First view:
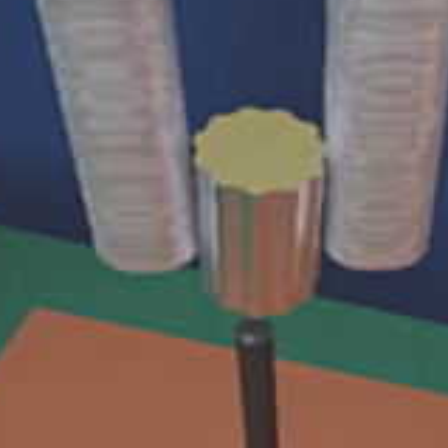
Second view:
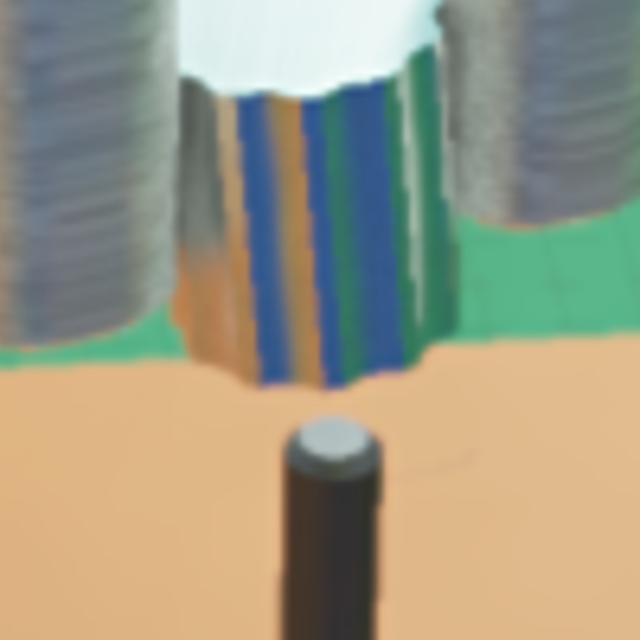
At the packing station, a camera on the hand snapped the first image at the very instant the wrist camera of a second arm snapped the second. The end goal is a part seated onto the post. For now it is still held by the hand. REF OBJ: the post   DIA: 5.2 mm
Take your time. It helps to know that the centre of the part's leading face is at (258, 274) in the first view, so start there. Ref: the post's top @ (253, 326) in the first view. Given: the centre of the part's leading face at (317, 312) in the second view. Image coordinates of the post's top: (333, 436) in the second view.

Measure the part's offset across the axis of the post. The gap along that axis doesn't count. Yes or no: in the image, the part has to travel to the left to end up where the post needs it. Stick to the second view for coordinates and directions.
No

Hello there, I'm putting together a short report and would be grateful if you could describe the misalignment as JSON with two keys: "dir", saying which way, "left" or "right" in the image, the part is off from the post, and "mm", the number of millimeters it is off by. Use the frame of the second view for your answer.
{"dir": "left", "mm": 1.0}

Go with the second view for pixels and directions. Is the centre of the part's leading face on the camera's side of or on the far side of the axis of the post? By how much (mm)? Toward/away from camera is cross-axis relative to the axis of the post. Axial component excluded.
0.5 mm to the camera's side

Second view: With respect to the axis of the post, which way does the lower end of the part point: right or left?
right
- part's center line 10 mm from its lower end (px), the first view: (260, 204)
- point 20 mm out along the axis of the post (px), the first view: (243, 184)
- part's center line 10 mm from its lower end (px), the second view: (303, 141)
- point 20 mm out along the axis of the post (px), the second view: (342, 105)
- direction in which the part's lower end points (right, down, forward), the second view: [0.12, 0.89, 0.45]
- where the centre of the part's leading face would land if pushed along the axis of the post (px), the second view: (314, 441)
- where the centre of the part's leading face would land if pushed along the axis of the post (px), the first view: (261, 325)
